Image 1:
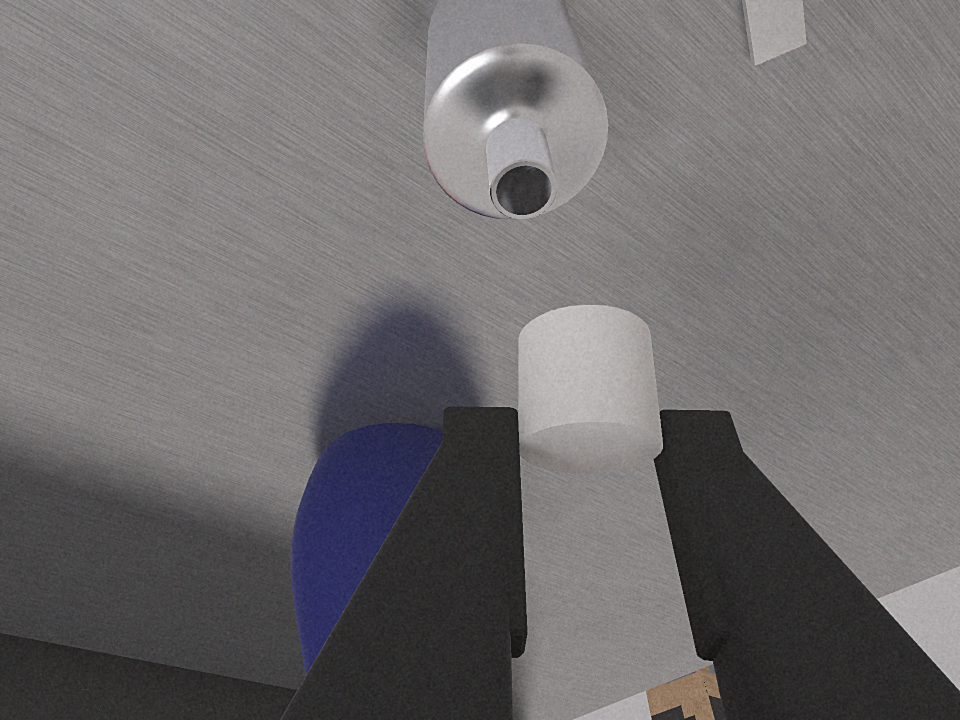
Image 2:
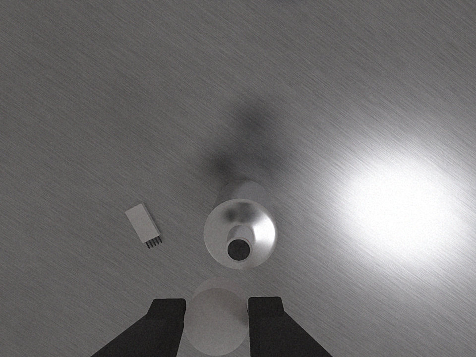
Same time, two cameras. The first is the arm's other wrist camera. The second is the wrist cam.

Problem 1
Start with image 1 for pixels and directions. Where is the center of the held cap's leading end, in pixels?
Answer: (583, 339)
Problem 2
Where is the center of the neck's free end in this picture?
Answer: (523, 191)
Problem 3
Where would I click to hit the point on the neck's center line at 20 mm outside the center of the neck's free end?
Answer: (533, 253)
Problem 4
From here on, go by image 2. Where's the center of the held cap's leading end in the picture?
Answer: (219, 304)
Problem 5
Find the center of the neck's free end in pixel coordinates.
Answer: (238, 250)
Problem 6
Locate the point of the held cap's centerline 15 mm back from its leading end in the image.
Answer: (216, 319)
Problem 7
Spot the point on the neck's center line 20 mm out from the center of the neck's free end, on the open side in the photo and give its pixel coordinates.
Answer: (236, 269)
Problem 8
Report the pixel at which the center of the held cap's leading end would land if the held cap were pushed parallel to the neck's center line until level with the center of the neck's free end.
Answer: (228, 253)
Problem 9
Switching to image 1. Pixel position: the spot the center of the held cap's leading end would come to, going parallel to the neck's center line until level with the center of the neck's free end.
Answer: (549, 183)
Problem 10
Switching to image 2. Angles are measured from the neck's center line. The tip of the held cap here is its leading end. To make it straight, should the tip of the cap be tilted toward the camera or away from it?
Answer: The tip should be tilted 17° toward the camera.
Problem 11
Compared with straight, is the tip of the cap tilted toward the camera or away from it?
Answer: The tip is tilted 17° away from the camera.
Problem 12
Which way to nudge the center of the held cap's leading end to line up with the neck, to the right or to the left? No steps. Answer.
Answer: right
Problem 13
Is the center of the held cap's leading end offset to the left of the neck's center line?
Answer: yes
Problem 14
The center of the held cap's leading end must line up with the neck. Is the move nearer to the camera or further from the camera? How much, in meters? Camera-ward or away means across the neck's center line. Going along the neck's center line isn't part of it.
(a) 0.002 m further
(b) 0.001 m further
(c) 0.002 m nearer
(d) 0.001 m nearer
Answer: c
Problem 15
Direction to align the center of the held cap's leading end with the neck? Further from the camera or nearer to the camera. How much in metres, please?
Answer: nearer, 0.002 m
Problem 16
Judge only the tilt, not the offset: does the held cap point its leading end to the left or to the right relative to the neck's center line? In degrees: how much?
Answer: left, 1 degree
